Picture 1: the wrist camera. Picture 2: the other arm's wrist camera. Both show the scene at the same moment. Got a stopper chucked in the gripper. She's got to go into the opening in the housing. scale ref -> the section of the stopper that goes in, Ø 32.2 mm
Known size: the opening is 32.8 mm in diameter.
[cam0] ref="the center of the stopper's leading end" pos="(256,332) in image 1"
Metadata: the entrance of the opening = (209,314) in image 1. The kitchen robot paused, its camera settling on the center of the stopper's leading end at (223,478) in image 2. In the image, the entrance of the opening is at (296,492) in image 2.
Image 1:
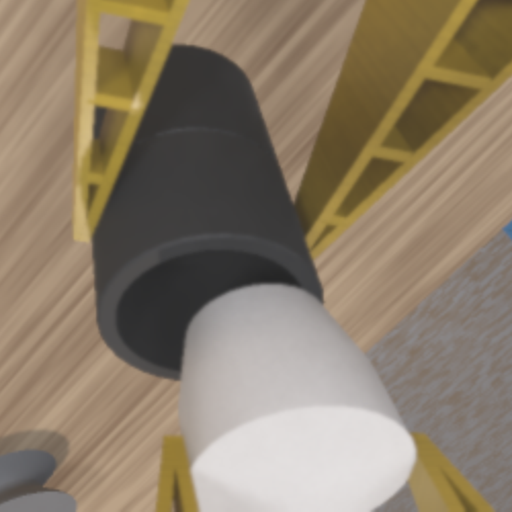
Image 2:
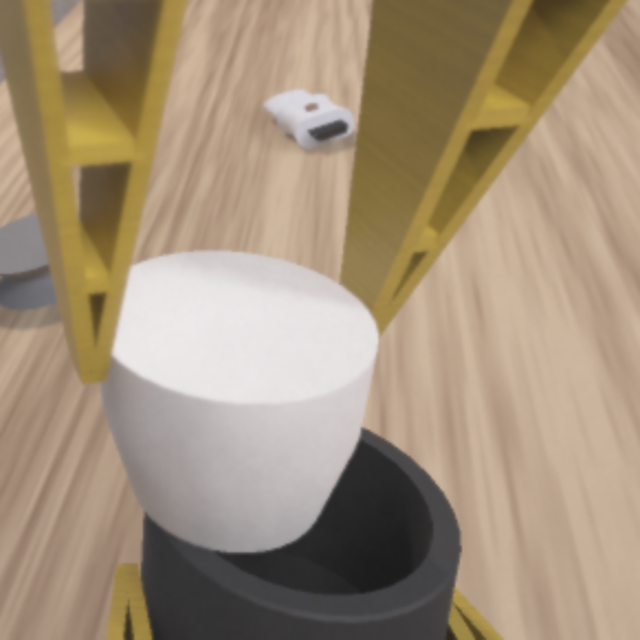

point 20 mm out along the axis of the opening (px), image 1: (232,425)
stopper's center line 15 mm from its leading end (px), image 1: (281,413)
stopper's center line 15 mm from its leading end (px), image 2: (227,383)
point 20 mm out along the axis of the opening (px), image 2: (311,361)
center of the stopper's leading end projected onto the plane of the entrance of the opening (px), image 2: (223,482)
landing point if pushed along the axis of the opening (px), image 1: (255,329)
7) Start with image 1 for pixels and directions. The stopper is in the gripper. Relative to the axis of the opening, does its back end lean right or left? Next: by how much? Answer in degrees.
3° right
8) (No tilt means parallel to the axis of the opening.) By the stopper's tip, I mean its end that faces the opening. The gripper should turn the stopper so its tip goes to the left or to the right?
So the tip goes to the right.
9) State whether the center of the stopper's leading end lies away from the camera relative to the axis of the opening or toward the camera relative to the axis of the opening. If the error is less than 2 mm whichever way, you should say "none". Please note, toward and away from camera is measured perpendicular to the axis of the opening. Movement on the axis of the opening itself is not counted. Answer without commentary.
away
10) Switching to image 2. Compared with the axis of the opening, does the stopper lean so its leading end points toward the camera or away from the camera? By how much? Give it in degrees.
2° away
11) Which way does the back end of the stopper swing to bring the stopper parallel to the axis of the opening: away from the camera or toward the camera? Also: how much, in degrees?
2° away
